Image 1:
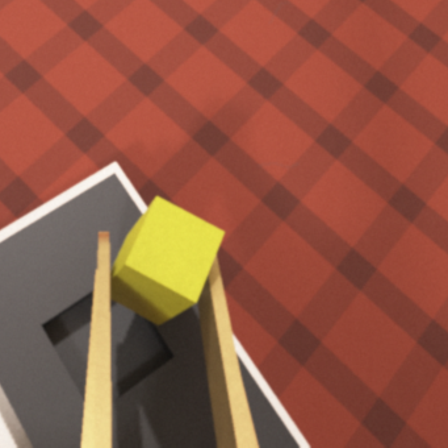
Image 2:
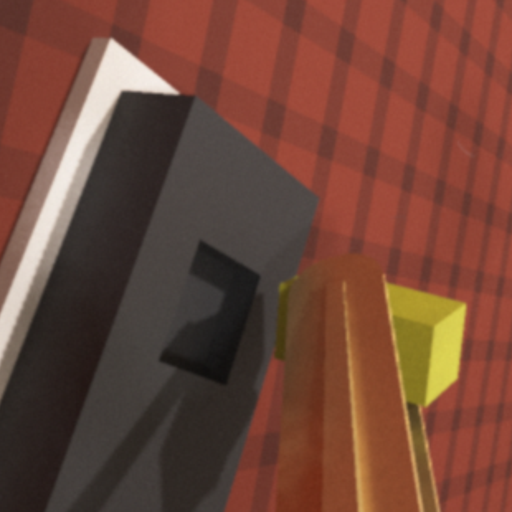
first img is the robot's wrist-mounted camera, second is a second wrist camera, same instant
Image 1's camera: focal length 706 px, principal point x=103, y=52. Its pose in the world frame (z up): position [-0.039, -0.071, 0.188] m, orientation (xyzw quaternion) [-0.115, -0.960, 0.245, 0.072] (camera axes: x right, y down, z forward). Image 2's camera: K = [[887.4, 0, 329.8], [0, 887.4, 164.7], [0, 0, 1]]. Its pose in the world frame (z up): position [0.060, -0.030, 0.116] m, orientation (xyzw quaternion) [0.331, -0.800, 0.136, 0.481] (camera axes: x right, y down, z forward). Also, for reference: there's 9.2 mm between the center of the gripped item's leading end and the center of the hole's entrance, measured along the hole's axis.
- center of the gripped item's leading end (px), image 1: x=142, y=279
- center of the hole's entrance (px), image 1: x=107, y=340
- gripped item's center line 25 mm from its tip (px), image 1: x=169, y=253
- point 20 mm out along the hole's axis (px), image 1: x=116, y=327
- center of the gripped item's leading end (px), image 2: x=297, y=310
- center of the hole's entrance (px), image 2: x=213, y=315
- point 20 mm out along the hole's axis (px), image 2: x=308, y=337
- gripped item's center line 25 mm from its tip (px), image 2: x=419, y=346
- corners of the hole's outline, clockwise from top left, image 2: x=200, y=239, x=261, y=275, x=226, y=386, x=158, y=361
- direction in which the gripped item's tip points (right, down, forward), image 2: [-0.87, -0.17, 0.47]
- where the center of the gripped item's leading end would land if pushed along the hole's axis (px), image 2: x=257, y=301
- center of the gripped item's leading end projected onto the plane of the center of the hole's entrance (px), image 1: x=137, y=287
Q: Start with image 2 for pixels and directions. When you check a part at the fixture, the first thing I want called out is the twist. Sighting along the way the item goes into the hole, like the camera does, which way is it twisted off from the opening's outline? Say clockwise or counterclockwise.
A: counterclockwise
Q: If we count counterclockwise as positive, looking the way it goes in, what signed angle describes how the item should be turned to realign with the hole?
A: -31°
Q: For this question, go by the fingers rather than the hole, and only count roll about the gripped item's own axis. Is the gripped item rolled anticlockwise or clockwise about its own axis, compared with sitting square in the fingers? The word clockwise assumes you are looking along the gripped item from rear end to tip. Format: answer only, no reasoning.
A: clockwise
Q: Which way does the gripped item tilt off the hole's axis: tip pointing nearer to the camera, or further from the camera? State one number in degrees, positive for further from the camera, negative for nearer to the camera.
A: -3
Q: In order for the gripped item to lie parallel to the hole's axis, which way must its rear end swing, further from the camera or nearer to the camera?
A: nearer
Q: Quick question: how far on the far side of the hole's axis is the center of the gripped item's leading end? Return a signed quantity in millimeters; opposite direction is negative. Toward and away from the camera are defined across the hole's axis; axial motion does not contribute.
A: 12.8
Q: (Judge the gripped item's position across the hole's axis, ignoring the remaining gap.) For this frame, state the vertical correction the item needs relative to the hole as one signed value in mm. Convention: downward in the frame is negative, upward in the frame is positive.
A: -4.1 mm
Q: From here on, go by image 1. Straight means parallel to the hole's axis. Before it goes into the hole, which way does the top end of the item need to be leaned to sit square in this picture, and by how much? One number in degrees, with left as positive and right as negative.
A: 4°
